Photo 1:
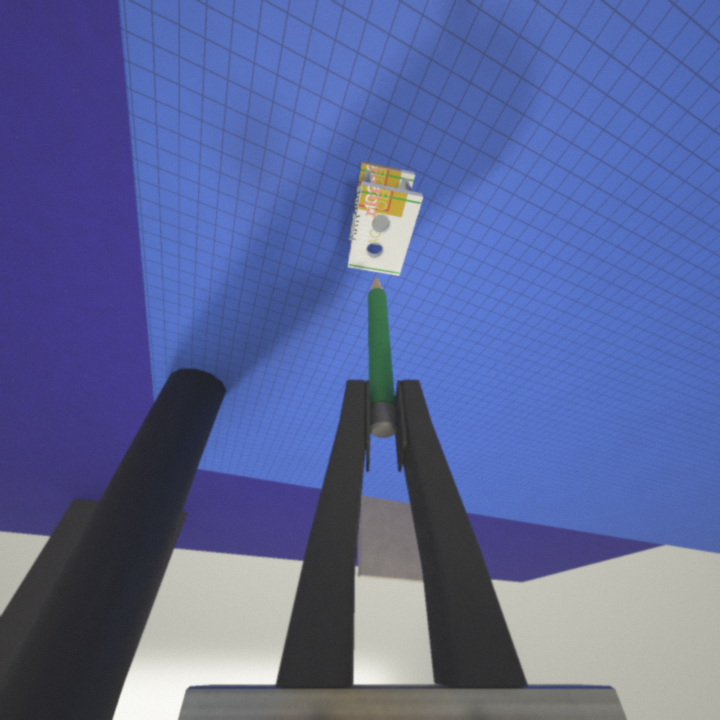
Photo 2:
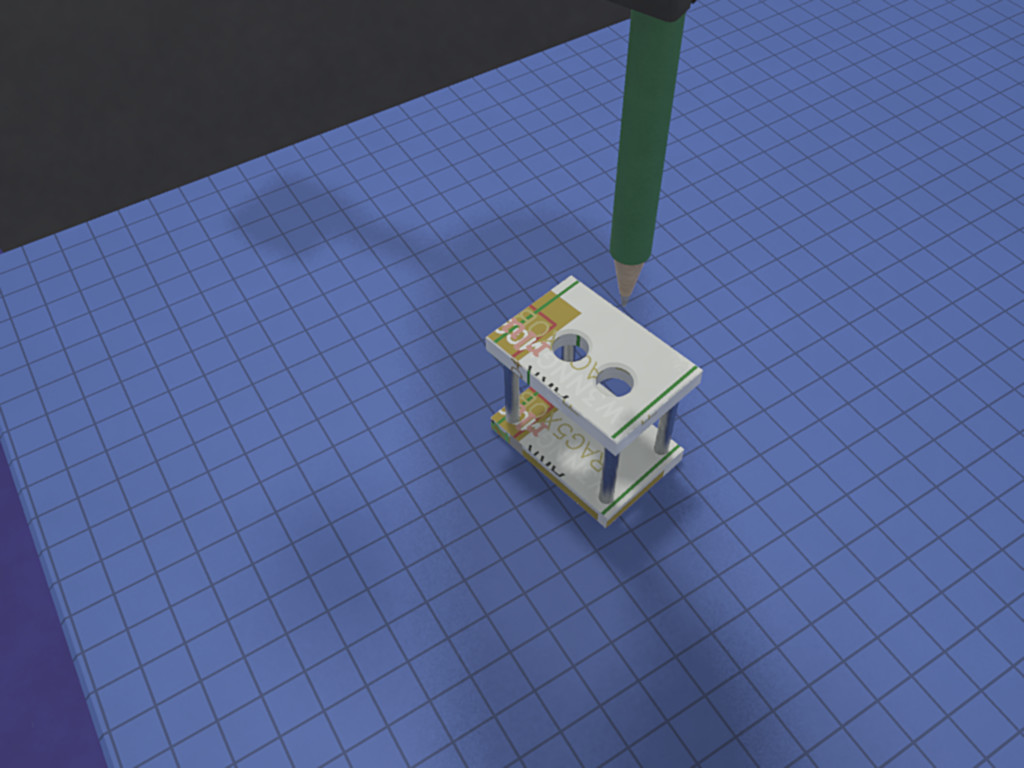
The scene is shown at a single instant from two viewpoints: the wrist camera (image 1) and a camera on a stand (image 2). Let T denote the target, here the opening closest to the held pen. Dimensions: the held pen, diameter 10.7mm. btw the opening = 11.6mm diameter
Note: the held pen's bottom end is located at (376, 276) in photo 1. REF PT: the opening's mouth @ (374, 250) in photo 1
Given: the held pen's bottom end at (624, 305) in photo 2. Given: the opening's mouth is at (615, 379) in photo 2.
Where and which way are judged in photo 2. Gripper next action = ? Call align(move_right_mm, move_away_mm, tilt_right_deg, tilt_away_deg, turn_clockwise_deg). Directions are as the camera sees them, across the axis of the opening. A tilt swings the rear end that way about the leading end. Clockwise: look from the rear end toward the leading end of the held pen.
align(0.0, 0.0, 0, 0, 0)
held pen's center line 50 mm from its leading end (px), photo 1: (378, 329)
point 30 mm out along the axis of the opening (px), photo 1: (375, 273)
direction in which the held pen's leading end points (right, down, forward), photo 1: [0.00, -0.71, 0.71]
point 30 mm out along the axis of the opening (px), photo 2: (623, 313)
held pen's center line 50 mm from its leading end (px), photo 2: (641, 157)
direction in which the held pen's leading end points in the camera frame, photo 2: [0.02, 0.60, 0.80]
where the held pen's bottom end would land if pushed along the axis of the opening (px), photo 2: (615, 379)
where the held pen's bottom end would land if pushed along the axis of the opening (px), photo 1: (374, 250)
